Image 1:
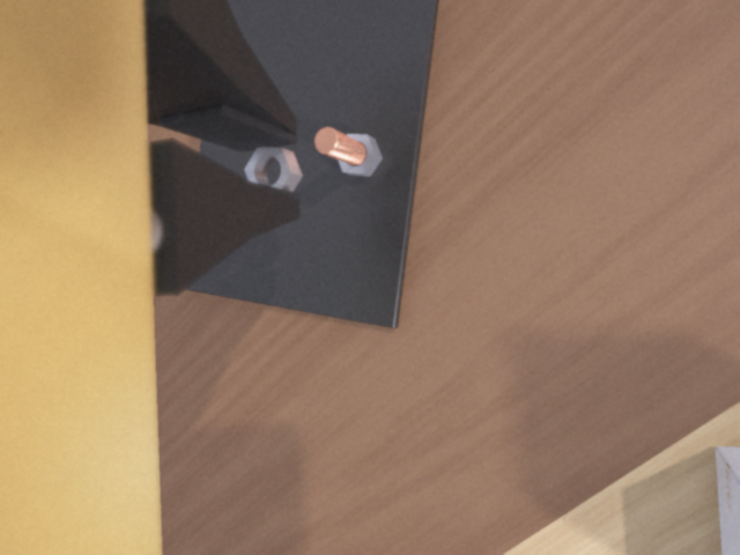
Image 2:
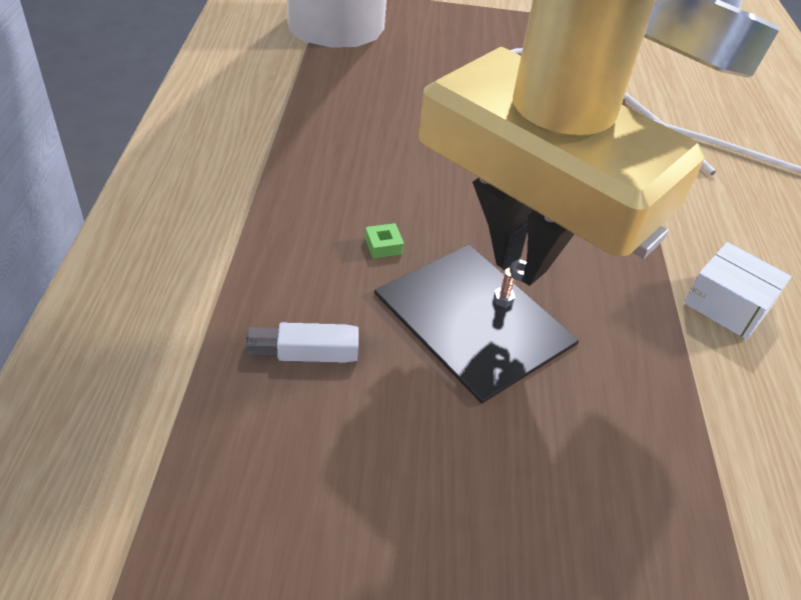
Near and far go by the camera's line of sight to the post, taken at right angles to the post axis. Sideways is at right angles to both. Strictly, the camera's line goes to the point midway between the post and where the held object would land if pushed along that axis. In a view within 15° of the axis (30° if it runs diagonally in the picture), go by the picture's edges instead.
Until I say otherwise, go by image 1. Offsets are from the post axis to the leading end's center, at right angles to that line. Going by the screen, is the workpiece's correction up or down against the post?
The correction is up on the screen.

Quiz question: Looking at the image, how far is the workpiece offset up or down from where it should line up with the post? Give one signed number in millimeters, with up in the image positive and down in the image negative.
-10 mm

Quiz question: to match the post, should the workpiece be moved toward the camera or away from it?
Toward it
